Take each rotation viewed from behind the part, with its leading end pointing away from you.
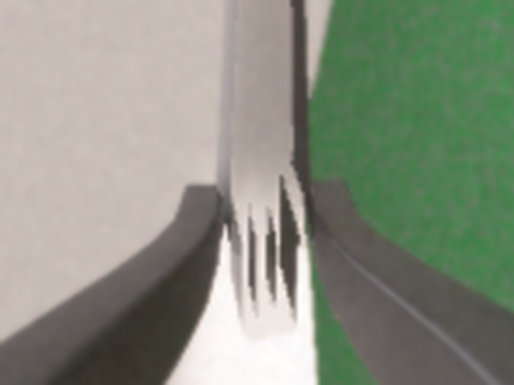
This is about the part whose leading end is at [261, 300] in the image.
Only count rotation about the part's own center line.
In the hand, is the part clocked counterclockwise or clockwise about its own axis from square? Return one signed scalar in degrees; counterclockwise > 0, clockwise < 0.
11
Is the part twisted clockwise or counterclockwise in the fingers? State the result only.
Counterclockwise
